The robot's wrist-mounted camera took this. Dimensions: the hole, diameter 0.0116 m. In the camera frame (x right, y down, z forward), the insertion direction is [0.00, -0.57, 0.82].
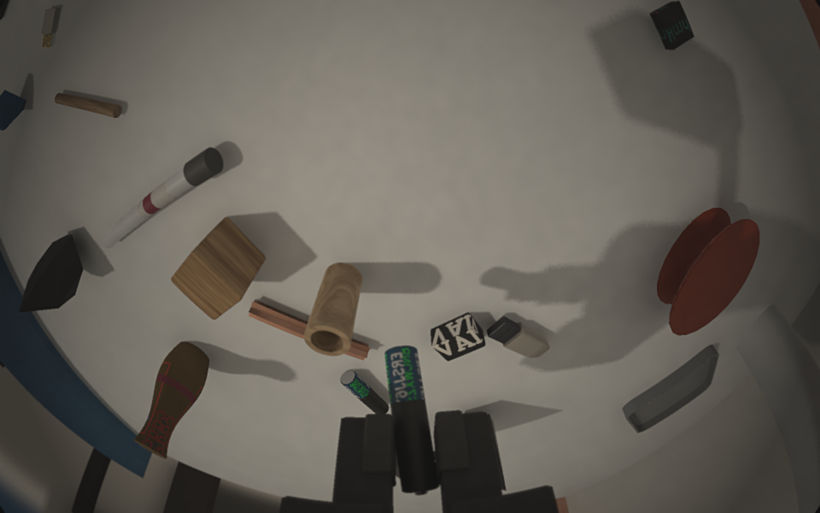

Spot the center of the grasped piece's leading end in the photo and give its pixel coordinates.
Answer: (400, 350)

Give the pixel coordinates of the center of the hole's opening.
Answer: (326, 341)

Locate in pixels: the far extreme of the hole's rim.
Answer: (327, 351)

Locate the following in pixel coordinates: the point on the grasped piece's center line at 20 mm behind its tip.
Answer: (409, 412)

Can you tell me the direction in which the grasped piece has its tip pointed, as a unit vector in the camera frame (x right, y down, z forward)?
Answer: [-0.13, -0.78, 0.61]

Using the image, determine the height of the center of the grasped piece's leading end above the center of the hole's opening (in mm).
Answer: 3.6

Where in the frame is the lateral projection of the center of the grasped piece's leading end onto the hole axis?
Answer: (324, 350)

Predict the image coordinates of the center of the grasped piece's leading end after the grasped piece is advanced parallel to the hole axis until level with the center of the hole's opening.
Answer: (401, 342)

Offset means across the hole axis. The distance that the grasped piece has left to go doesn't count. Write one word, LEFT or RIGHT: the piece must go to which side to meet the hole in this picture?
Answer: LEFT

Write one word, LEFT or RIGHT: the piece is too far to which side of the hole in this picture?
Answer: RIGHT

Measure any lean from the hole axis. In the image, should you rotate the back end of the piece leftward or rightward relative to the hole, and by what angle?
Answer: Leftward, 11°

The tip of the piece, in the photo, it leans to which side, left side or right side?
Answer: left

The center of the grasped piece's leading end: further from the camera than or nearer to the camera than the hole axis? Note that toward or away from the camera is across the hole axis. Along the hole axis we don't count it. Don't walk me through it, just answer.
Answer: Nearer

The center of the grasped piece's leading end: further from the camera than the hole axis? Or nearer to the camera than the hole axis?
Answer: Nearer

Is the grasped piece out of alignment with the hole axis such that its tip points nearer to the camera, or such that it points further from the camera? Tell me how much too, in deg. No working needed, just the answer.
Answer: 15 degrees nearer

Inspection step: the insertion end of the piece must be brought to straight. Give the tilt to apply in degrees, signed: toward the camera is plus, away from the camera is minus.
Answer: -15°

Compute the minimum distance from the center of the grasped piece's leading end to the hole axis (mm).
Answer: 25.0
